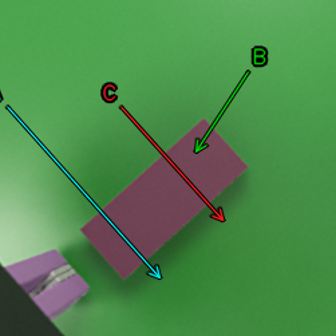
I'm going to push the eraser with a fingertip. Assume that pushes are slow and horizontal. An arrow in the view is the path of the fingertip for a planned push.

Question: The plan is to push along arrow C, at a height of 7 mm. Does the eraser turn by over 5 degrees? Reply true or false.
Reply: true
